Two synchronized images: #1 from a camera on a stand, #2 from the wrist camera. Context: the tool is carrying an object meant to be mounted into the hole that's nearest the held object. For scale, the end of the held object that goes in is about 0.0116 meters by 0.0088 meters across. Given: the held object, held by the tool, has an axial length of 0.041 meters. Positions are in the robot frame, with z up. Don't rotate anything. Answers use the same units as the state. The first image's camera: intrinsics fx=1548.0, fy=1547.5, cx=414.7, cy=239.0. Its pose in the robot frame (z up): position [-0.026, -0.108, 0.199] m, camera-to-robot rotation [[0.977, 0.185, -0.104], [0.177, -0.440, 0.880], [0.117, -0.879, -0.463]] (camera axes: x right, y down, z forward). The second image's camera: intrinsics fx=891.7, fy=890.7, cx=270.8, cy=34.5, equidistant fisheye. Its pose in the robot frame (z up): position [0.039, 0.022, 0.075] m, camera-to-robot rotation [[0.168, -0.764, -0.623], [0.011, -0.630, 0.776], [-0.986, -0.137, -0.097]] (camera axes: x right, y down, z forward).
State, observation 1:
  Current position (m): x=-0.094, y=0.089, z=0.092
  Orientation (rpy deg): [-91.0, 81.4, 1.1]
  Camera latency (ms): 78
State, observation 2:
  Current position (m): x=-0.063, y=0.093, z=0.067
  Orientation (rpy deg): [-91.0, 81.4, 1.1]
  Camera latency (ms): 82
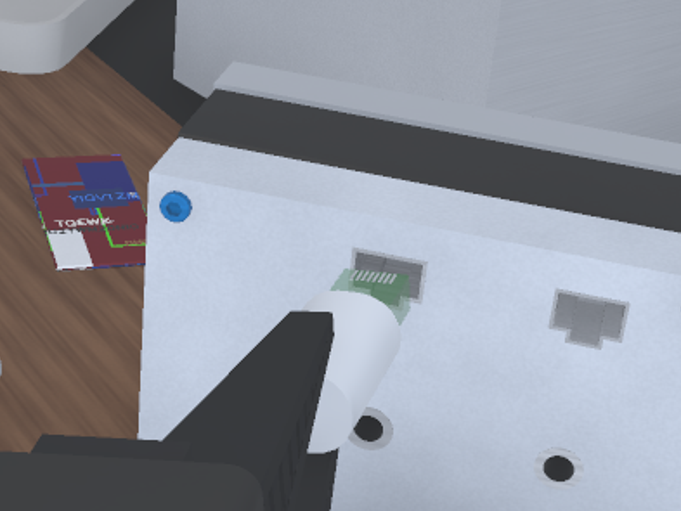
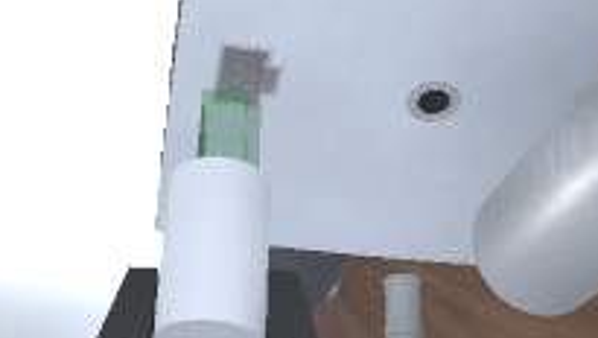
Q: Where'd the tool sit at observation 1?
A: x=-0.094, y=0.089, z=0.092
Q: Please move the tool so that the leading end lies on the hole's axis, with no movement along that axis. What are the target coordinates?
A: x=-0.063, y=0.093, z=0.065
